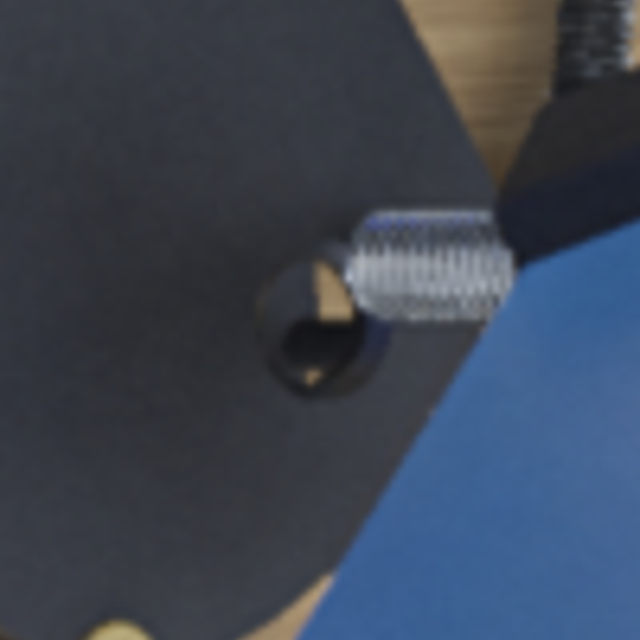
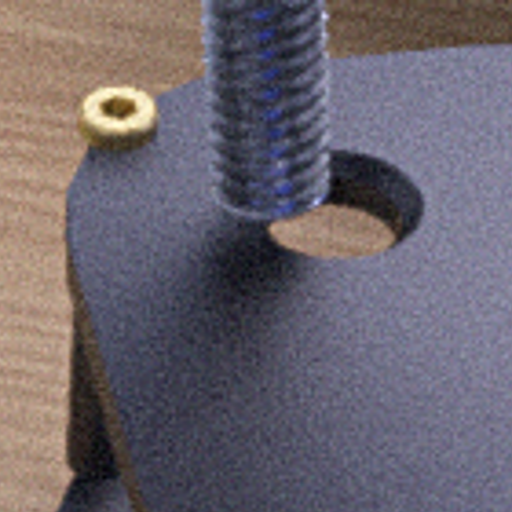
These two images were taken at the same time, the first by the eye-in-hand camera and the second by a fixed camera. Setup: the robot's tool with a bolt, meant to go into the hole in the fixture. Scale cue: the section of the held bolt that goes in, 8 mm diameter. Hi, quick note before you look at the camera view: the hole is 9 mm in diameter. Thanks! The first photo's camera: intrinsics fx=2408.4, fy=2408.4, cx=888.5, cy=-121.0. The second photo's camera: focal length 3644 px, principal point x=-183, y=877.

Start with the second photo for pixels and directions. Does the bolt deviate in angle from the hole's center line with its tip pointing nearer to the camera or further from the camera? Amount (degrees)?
Nearer, 5 degrees

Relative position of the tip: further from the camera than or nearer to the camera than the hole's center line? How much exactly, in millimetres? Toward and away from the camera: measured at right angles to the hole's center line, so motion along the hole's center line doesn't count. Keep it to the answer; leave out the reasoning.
Nearer, 3.0 mm

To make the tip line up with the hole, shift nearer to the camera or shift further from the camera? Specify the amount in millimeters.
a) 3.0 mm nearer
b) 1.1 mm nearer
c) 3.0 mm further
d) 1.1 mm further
c

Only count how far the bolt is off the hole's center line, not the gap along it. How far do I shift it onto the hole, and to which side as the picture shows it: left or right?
4.4 mm to the right

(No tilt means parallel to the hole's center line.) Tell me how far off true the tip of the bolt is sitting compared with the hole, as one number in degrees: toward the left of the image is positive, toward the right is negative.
-6°

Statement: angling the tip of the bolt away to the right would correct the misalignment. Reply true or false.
false
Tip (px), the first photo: x=385, y=263
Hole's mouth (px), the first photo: x=325, y=320
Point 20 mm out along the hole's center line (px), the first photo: x=481, y=315
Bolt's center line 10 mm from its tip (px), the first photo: x=476, y=266
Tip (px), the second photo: x=269, y=193
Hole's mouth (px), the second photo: x=335, y=203
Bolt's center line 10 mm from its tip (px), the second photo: x=265, y=57
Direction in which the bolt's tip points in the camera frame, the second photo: [0.11, 0.74, 0.66]
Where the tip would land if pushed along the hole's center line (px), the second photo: x=266, y=225
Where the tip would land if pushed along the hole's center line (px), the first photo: x=366, y=264

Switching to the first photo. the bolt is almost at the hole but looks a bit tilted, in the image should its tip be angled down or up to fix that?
its tip should be angled down.

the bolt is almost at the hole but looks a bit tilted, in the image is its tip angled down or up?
its tip is angled up.

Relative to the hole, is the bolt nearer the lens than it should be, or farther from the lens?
Farther
